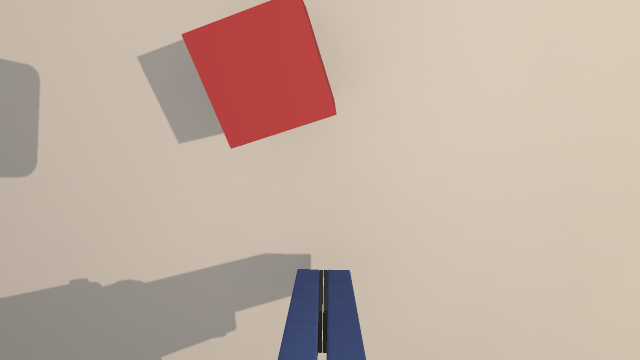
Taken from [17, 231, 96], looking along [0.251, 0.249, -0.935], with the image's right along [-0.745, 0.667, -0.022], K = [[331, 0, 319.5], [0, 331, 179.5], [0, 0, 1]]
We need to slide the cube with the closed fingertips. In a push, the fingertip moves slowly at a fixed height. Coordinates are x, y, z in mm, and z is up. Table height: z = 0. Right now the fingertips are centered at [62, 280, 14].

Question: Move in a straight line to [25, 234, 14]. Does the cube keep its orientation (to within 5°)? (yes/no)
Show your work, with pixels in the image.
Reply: The push goes from [323, 290] to [311, 90].
In the image, it goes mostly up.
The center of mass is at [271, 72].
The push's line passes right of the center of mass.
Pushing up, right of the center of mass, turns it counterclockwise.
Answer: no

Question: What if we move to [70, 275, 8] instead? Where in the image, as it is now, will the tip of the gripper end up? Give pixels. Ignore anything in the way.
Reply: [296, 279]

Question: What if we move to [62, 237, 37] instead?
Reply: [181, 234]
